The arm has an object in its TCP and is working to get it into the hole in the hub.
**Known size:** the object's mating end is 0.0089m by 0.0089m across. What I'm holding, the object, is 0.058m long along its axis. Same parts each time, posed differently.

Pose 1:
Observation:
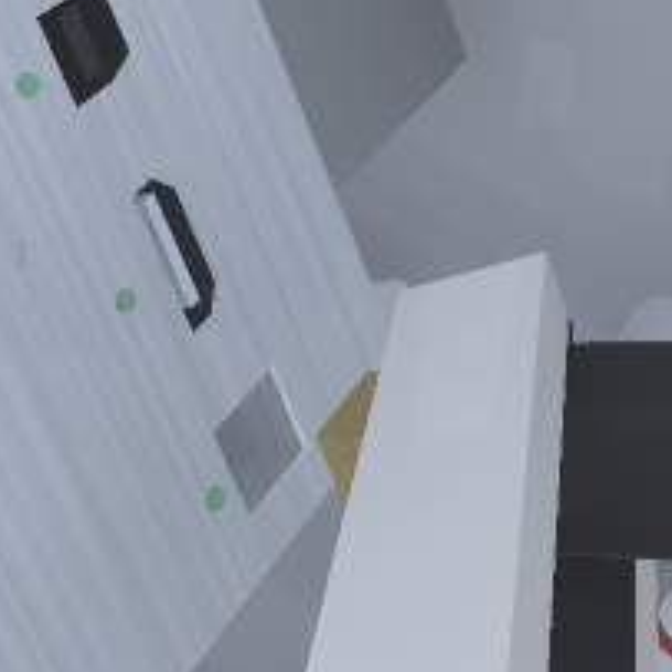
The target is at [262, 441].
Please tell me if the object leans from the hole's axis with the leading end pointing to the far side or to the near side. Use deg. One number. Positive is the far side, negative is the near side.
0
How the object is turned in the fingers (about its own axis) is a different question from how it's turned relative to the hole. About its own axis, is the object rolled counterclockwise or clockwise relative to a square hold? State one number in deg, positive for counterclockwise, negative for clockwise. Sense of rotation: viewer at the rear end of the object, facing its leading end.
0
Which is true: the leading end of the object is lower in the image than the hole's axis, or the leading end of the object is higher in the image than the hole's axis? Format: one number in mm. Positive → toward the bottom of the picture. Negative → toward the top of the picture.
0.0
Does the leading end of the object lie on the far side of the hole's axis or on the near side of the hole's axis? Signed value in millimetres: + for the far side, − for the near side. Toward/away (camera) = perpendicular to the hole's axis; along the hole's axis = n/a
0.0

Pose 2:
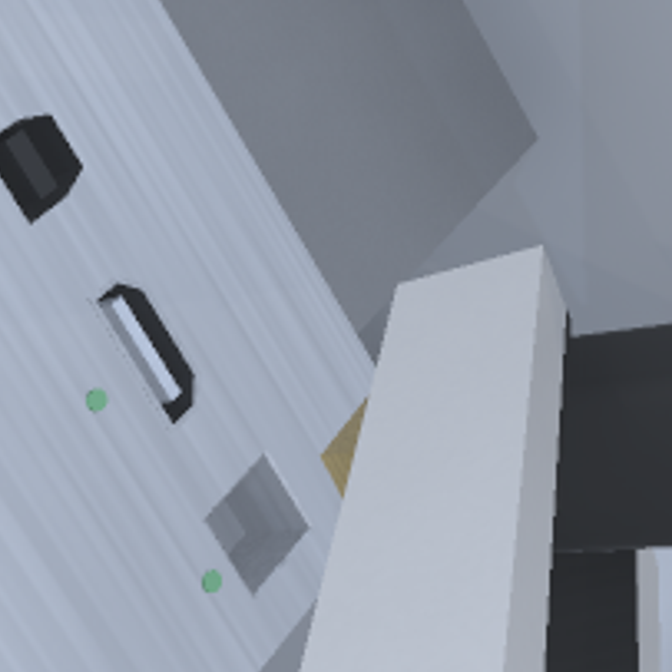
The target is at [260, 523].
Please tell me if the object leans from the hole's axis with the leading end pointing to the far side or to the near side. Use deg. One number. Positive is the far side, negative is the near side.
-7
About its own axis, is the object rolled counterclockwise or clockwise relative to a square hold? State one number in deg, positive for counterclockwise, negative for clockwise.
0
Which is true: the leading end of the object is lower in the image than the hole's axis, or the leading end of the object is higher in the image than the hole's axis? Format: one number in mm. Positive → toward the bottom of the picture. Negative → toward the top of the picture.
-4.4
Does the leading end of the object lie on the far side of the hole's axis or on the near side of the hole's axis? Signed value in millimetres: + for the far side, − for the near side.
-3.3

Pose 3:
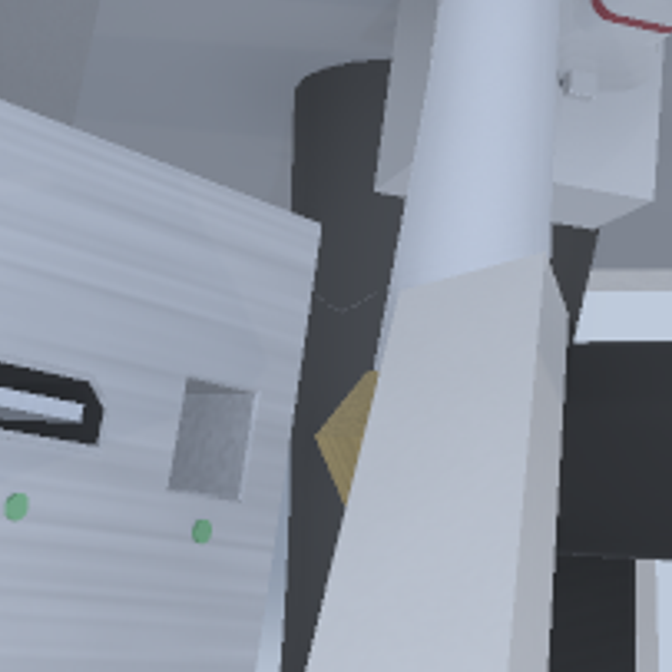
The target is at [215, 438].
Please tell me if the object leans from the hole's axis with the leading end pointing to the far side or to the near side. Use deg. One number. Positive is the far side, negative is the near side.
0
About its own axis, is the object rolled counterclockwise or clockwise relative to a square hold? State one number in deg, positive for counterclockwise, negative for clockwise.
0
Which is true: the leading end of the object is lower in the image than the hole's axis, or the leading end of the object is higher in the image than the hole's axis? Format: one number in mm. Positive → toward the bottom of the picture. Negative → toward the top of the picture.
+0.1
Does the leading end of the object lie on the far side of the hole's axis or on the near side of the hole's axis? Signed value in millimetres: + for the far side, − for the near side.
+8.1

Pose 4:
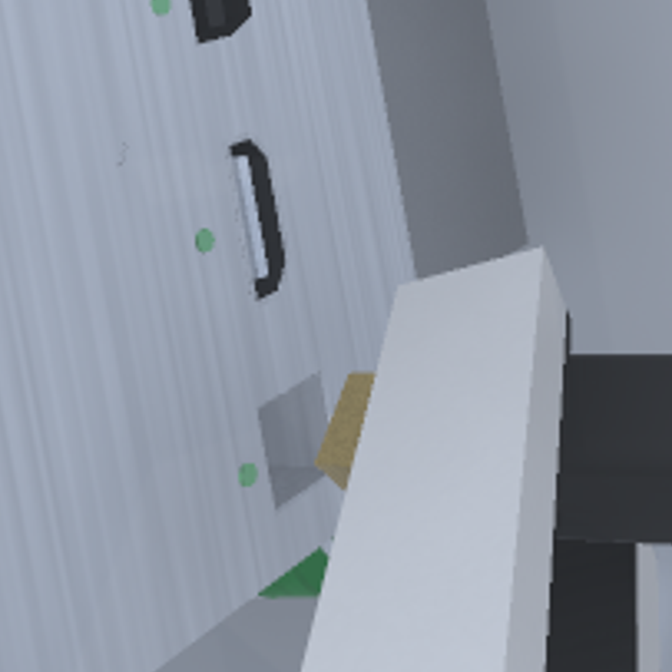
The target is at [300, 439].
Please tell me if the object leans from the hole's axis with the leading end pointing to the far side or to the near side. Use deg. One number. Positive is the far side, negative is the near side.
0
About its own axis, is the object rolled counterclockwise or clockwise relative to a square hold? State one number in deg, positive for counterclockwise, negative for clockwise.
+23
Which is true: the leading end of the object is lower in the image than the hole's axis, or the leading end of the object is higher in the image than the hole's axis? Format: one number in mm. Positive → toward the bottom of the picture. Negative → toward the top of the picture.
+0.1

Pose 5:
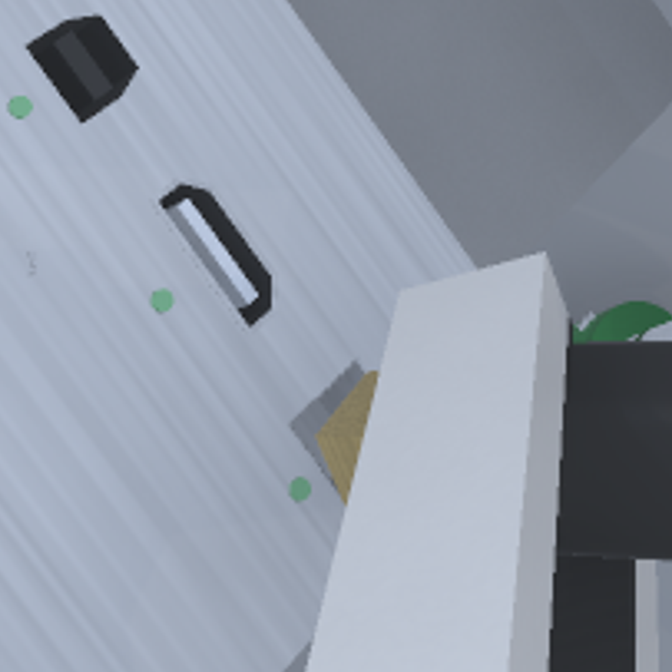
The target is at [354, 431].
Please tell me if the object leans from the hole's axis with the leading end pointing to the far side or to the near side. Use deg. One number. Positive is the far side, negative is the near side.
-20
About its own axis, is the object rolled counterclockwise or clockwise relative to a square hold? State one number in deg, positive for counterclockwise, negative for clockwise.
0
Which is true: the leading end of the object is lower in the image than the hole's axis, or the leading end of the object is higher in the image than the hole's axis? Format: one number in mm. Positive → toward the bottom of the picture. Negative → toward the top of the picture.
+1.1
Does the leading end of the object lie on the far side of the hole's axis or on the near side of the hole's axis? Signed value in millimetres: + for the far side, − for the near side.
-2.3

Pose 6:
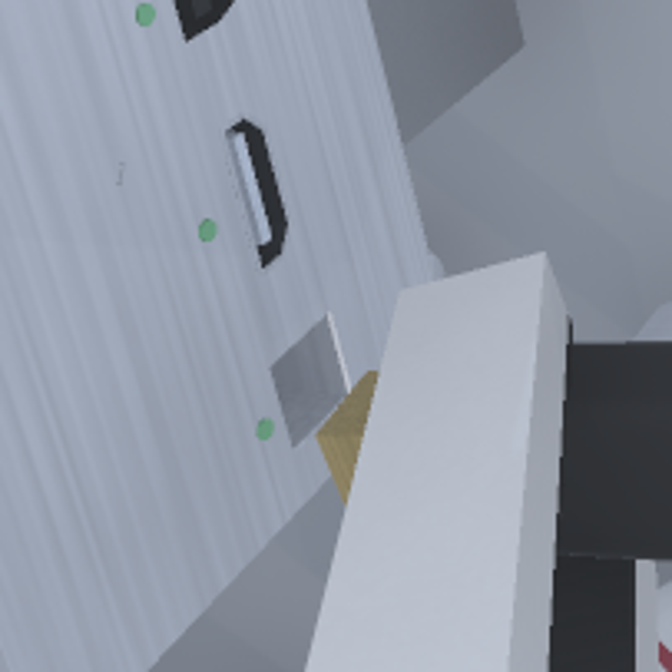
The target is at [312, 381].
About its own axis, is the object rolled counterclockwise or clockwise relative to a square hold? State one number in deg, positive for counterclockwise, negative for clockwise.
0
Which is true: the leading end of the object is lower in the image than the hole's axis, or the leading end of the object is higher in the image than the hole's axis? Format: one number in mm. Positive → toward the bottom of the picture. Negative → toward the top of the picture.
+4.8
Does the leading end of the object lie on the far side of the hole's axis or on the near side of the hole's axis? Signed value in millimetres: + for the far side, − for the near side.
-6.3

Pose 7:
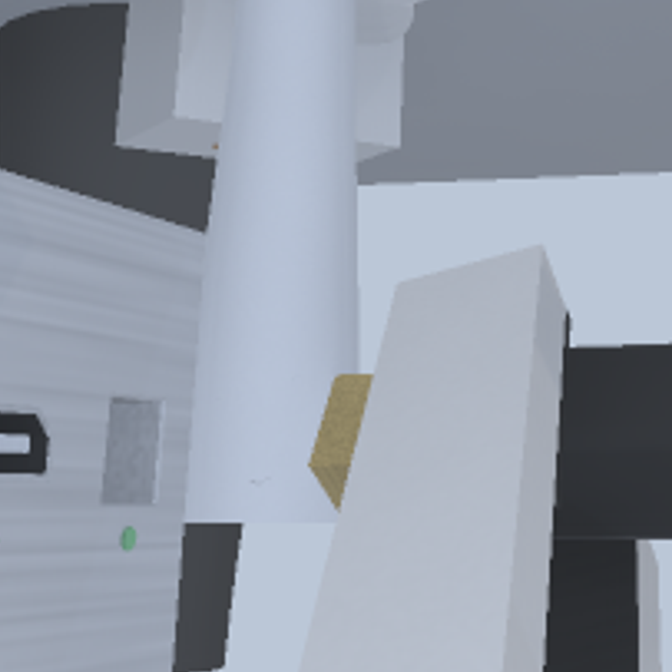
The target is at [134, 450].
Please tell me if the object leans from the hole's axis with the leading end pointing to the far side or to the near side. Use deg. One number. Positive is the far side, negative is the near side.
0
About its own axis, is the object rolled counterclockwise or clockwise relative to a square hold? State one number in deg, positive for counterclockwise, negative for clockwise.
+19
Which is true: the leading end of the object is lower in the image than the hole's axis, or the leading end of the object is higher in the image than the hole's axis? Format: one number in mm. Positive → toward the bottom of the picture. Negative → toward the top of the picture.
+0.2
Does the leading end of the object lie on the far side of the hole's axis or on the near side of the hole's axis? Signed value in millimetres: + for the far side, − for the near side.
-4.0

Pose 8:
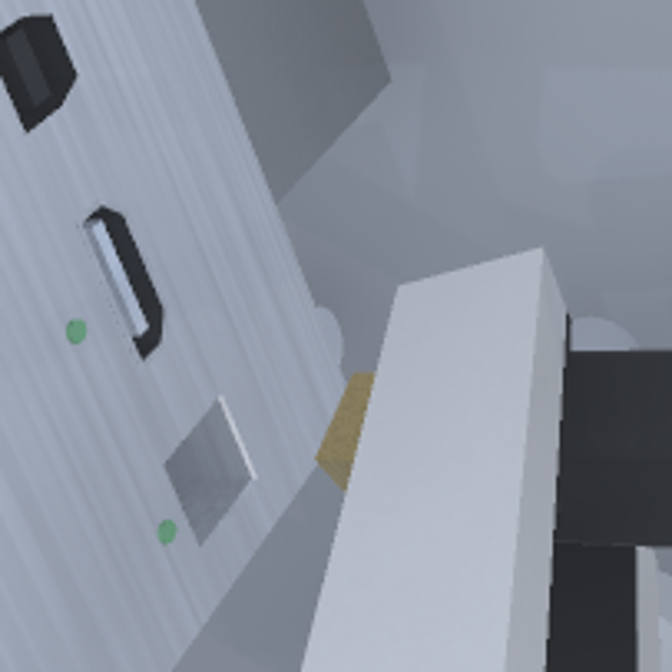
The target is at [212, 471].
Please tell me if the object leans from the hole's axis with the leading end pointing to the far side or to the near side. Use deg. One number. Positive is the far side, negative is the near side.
+4
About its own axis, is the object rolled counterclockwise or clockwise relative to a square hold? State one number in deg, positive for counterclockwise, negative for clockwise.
+19
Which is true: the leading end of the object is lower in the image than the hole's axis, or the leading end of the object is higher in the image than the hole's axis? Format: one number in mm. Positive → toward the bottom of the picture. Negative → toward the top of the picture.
-2.3
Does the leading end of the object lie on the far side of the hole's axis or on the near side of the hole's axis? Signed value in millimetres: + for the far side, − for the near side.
+2.7
